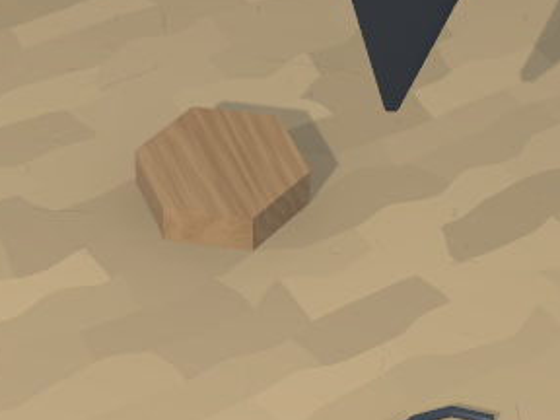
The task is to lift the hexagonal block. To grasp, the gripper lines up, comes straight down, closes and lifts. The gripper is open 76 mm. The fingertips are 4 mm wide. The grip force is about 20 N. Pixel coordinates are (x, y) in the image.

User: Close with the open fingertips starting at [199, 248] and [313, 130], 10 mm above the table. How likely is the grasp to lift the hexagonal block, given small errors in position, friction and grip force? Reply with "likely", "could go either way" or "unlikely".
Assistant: could go either way
